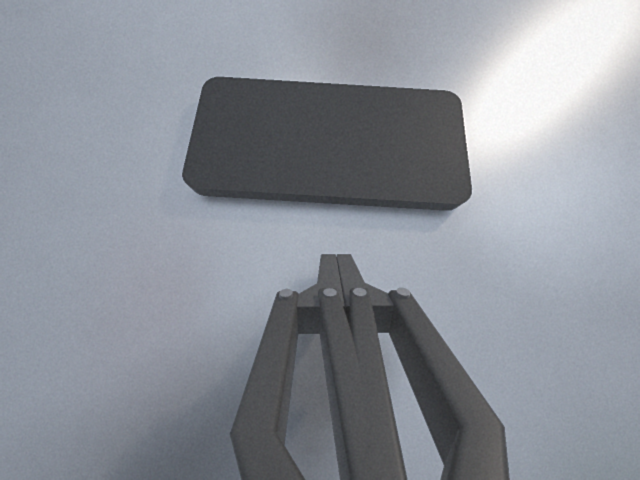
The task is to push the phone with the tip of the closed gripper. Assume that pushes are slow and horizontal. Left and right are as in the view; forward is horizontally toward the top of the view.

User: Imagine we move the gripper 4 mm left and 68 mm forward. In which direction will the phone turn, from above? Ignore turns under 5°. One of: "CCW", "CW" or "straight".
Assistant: straight
